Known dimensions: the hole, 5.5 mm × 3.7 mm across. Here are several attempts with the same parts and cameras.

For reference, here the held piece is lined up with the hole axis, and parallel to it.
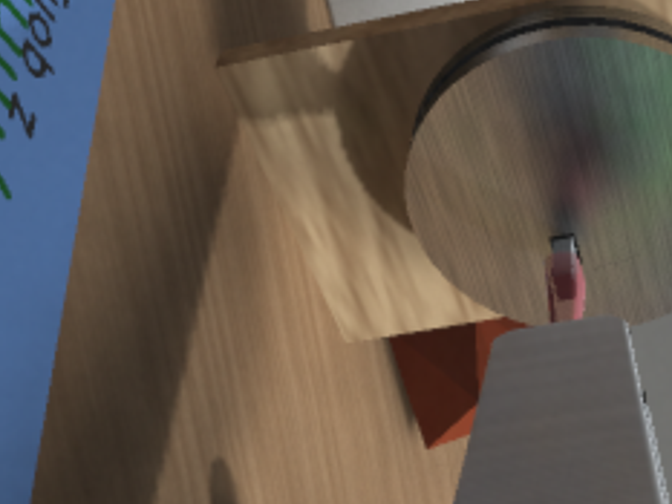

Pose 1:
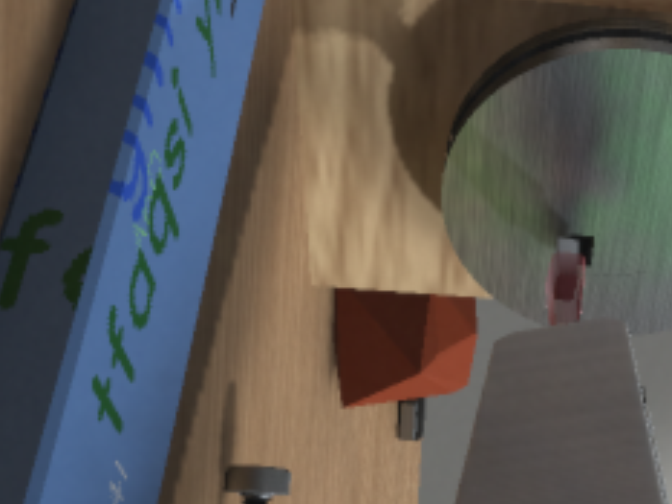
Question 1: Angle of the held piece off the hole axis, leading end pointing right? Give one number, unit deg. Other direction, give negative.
0

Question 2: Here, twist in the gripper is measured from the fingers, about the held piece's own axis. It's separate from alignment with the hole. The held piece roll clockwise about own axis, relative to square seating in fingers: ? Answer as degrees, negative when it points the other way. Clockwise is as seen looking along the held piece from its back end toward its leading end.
23

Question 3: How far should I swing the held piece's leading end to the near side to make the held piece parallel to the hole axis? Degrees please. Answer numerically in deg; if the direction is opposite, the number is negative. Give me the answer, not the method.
0

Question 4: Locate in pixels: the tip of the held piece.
(565, 250)

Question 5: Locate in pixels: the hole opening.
(579, 250)

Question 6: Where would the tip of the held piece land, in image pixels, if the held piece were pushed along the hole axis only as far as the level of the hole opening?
(565, 244)

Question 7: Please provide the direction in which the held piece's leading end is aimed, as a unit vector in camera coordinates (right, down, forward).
[-0.01, -0.68, 0.73]

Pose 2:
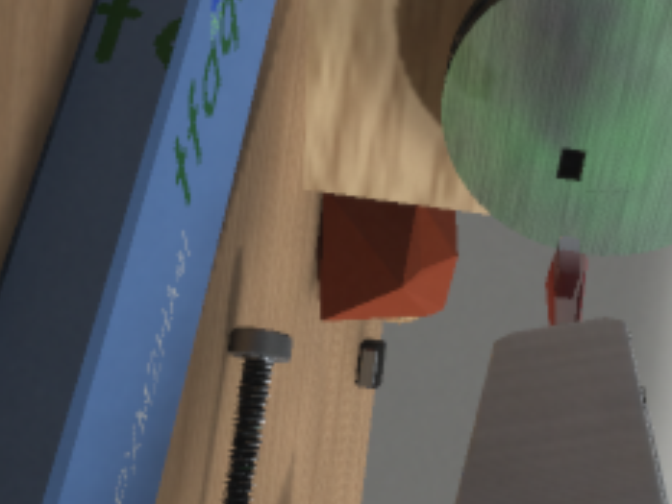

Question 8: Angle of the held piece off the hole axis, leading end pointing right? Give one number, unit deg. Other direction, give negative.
0

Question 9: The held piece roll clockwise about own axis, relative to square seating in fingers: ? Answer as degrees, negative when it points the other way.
25

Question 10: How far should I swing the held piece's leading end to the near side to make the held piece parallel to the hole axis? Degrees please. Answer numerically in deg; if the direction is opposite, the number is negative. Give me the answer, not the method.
-1

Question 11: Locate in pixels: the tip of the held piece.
(566, 248)

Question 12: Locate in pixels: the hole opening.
(571, 164)

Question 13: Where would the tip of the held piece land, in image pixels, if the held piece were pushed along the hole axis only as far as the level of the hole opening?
(567, 186)

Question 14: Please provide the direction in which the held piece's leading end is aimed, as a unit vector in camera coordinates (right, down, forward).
[0.00, -0.69, 0.72]

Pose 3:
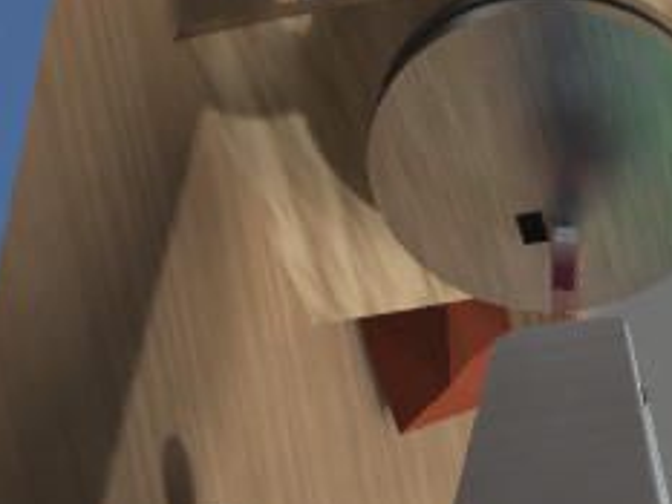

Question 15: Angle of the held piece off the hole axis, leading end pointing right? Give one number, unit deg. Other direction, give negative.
0

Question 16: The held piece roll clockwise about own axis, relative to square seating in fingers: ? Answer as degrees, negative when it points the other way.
18

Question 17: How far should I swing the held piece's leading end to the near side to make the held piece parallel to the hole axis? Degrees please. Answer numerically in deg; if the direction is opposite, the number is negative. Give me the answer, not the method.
-4

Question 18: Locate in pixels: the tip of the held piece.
(564, 238)

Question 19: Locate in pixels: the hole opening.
(532, 228)

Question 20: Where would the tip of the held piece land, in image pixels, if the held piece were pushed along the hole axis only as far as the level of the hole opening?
(564, 236)

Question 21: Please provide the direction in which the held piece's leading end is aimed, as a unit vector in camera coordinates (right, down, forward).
[-0.01, -0.73, 0.69]

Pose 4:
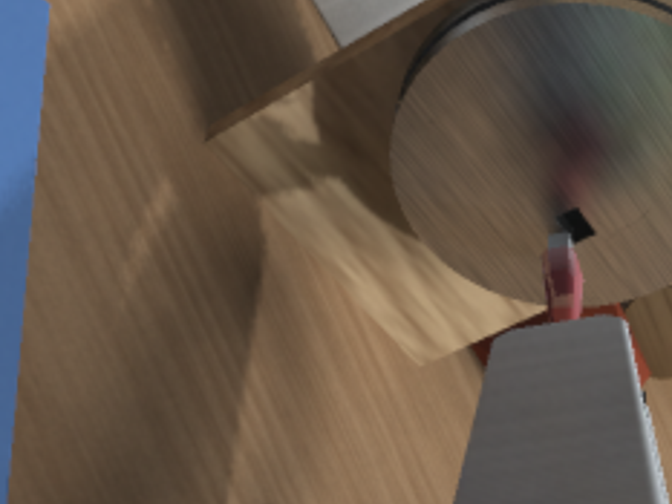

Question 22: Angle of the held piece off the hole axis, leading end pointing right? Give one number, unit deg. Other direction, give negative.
-1

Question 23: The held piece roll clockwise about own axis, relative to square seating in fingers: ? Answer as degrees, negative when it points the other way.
0

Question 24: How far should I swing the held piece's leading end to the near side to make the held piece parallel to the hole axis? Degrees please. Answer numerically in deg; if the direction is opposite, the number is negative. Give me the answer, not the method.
-1

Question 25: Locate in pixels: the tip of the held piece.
(562, 244)

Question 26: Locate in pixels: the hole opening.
(575, 225)

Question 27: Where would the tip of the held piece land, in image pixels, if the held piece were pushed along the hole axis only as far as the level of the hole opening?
(562, 243)

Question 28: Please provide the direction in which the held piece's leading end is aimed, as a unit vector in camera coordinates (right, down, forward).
[-0.03, -0.70, 0.71]

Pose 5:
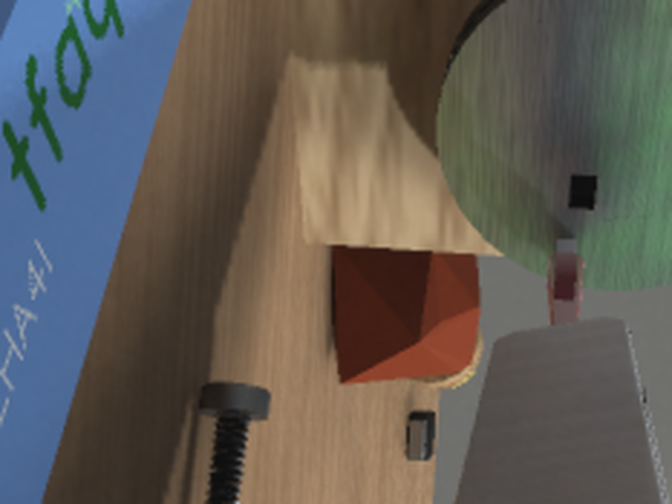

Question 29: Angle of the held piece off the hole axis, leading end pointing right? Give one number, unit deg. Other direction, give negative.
0

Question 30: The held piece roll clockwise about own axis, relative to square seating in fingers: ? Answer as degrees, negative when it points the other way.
16

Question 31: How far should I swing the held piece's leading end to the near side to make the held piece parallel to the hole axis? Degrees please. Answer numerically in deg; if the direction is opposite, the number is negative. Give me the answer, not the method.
-3

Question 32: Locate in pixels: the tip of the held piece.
(565, 250)

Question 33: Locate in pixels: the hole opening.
(582, 192)

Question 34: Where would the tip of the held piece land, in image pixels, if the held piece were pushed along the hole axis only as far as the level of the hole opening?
(565, 249)

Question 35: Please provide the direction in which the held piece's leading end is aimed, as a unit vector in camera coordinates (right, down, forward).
[-0.01, -0.68, 0.73]
